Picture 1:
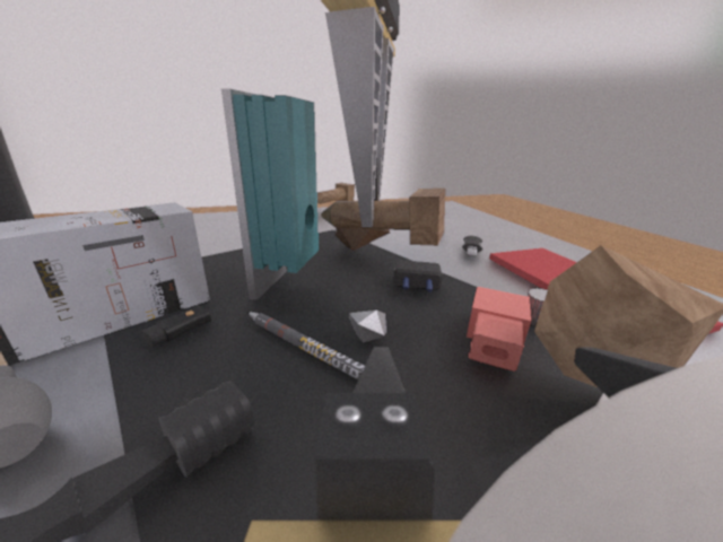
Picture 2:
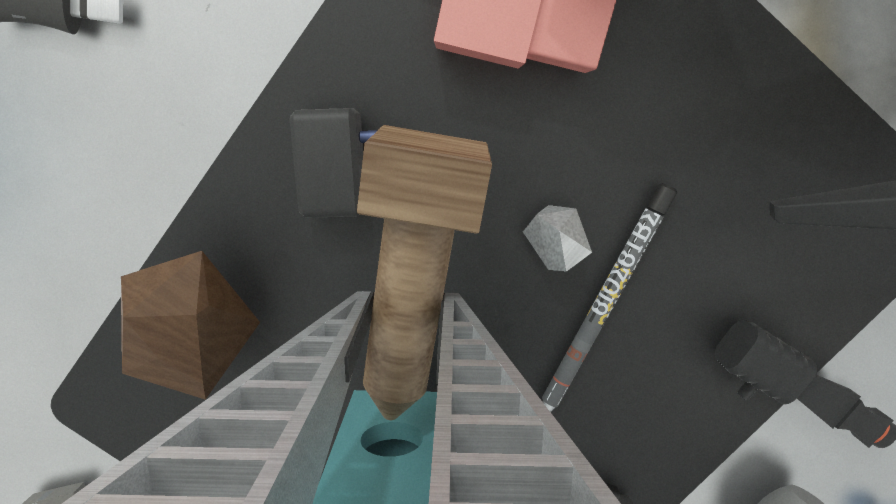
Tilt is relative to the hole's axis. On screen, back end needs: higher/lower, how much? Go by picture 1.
Lower, 4°

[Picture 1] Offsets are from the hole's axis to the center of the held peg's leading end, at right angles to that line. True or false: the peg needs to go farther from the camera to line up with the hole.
True

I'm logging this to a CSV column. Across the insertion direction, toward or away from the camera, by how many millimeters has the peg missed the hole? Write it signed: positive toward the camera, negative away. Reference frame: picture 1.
0.8

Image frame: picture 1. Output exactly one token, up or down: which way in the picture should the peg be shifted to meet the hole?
down

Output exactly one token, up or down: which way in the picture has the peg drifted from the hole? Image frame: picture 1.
up

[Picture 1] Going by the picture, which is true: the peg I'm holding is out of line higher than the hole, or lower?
higher

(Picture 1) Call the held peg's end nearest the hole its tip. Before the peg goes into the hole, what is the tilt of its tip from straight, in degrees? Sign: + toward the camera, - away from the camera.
-10°

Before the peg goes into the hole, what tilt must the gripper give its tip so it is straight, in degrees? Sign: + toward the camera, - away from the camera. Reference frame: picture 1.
+10°

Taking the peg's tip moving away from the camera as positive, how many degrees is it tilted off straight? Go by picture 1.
10°
